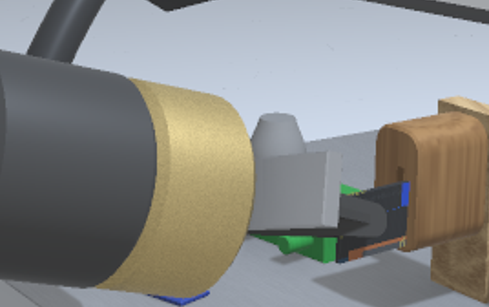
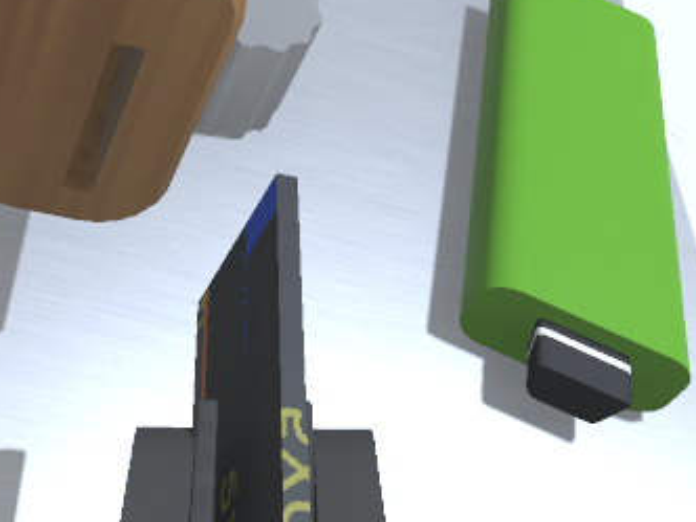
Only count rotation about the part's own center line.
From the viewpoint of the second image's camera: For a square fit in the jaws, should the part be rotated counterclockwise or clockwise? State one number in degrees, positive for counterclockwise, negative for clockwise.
19
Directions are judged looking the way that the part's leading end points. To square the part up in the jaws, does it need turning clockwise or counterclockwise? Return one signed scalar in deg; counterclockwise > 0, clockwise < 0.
19
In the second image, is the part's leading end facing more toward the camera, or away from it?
away
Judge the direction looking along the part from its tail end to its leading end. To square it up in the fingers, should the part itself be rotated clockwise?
no
